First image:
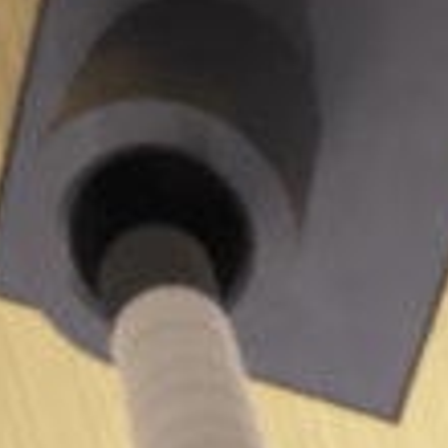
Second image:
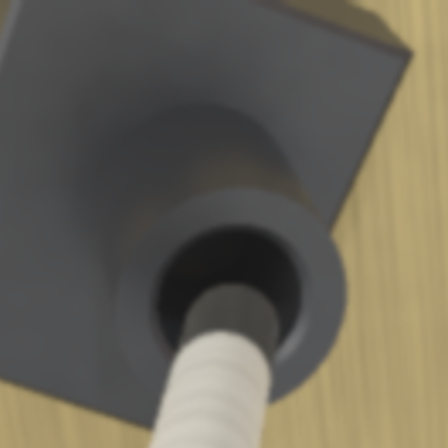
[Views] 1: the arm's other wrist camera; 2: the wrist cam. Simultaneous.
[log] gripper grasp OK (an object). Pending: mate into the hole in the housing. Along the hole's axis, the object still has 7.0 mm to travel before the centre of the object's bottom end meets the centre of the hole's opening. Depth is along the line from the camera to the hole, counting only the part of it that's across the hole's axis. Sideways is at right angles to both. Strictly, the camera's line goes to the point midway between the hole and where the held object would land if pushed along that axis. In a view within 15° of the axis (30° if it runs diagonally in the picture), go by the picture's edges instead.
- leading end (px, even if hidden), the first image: (154, 276)
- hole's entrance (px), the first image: (155, 243)
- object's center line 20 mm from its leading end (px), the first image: (178, 369)
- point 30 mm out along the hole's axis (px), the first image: (106, 384)
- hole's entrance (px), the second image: (230, 305)
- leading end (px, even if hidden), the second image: (232, 326)
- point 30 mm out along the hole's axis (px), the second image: (274, 418)
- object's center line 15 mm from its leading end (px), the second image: (220, 380)
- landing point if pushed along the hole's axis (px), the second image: (223, 302)
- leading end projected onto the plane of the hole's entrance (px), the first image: (164, 246)
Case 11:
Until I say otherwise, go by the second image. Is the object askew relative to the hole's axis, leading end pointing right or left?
right
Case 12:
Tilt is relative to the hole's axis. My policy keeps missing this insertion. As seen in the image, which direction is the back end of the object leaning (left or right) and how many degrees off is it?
Left, 11 degrees
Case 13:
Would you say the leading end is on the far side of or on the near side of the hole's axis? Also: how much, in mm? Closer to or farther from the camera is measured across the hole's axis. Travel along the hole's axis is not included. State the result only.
near side, 0.6 mm
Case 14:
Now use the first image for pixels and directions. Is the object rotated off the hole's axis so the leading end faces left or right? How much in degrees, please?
left, 11°
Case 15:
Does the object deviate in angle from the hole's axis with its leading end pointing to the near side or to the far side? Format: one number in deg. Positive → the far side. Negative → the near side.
4
